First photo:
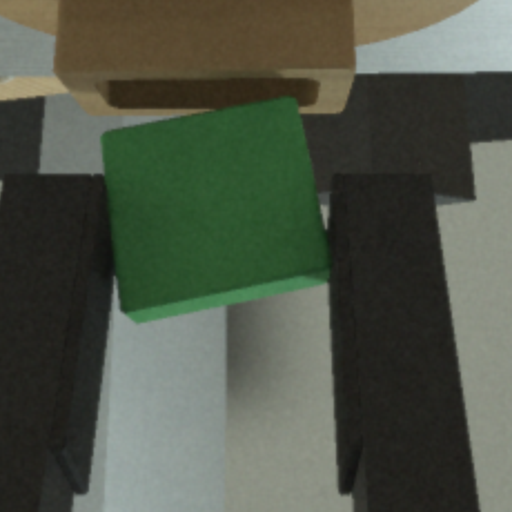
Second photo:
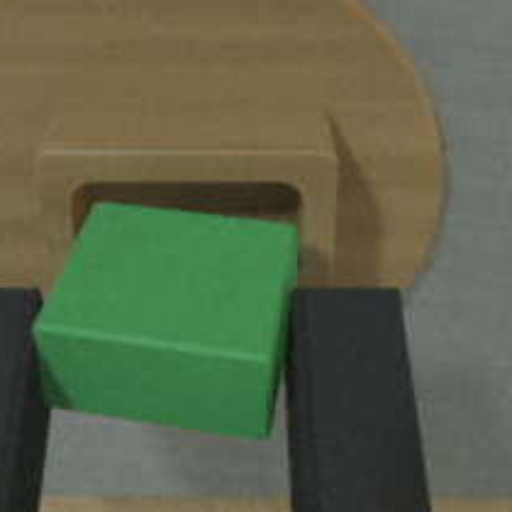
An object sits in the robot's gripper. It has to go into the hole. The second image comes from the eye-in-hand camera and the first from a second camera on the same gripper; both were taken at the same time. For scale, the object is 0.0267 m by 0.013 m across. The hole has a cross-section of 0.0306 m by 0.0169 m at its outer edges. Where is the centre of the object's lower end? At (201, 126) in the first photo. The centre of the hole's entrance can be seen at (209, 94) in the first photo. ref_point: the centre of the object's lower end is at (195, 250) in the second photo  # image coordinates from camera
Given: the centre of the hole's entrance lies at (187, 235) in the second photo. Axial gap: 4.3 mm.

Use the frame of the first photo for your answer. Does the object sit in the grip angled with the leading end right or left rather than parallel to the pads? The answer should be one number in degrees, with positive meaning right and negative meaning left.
-11

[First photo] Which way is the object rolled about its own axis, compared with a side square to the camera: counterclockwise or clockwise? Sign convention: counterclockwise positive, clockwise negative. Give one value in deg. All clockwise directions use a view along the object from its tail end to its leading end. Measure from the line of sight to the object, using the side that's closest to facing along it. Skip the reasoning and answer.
1

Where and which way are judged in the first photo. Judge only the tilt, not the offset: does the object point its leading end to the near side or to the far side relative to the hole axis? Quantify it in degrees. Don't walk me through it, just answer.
6° to the far side

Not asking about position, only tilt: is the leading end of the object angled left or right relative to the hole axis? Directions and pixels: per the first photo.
Left

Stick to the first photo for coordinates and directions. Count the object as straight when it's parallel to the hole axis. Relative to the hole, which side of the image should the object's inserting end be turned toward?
Right
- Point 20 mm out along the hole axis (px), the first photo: (207, 243)
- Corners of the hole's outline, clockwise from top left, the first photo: (90, 80), (321, 77), (316, 107), (111, 109)
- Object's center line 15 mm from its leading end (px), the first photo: (219, 234)
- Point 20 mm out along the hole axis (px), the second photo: (180, 335)
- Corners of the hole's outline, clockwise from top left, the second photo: (69, 181), (303, 181), (300, 287), (77, 287)
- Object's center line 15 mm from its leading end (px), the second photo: (167, 333)
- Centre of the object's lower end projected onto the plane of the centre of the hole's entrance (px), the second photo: (196, 231)
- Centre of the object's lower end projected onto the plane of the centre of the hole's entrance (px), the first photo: (201, 95)
